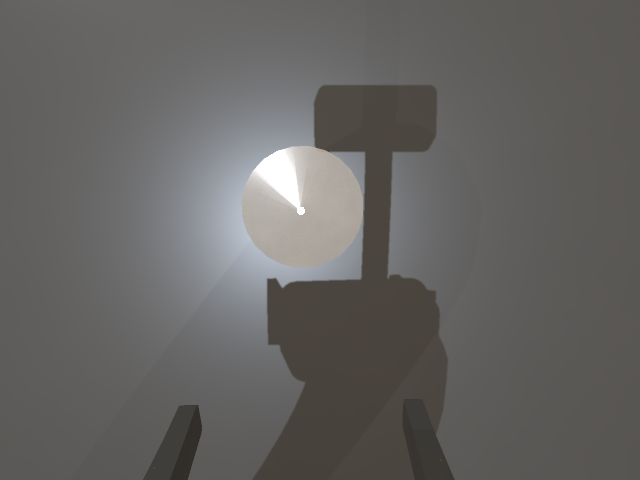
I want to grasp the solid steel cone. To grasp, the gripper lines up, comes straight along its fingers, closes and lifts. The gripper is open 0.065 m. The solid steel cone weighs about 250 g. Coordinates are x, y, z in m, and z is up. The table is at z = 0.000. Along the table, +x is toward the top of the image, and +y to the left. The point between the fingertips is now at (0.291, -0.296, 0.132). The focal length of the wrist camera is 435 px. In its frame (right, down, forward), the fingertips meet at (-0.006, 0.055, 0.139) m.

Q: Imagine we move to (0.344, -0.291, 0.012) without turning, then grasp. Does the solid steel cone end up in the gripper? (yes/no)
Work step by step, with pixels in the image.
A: Open fingertips: (246, 217) and (358, 214)
Their height above the table: 0.012 m
Way in: clear.
The fingers overlap it by 0.009 m from their tips.
They meet a corner or a slope.
That's too steep for friction to hold.
Answer: no
